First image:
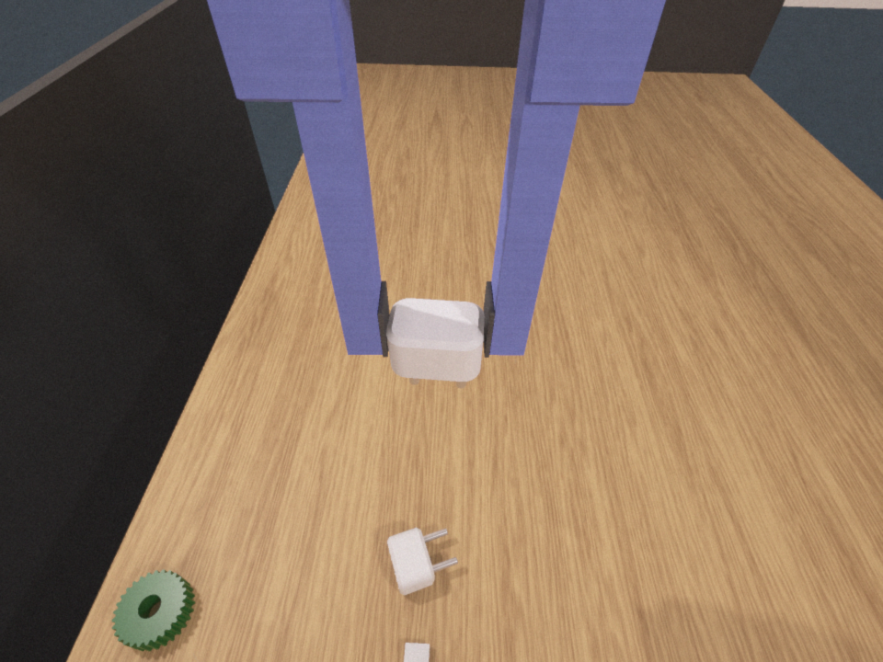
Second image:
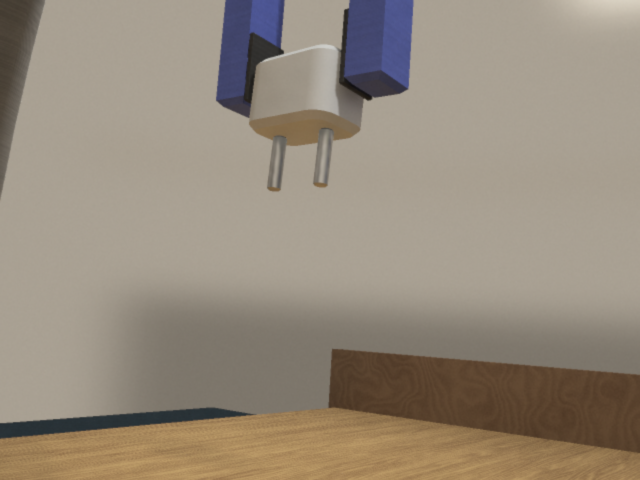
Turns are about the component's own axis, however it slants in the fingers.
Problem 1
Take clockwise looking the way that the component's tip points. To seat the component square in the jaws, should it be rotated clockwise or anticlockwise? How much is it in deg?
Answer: anticlockwise, 6 degrees
